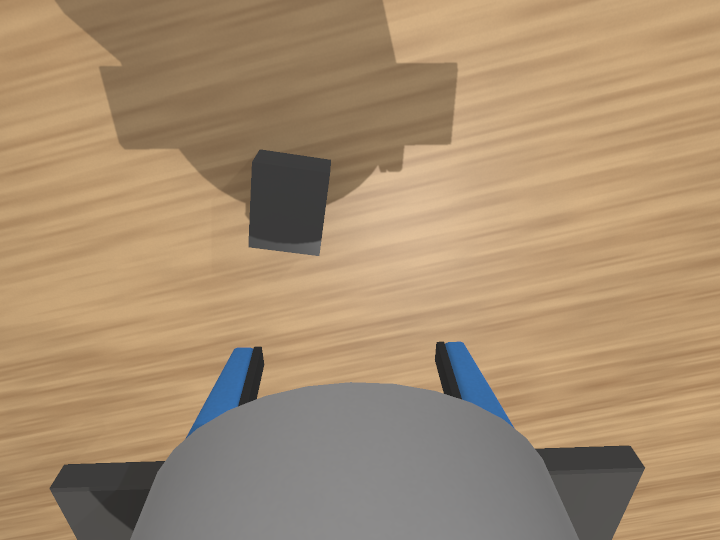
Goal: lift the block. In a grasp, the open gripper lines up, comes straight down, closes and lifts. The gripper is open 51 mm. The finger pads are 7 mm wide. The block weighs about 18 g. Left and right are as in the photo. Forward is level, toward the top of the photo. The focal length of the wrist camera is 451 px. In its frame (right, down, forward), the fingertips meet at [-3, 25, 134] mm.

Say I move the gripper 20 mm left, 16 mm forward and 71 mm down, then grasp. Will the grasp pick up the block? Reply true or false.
true
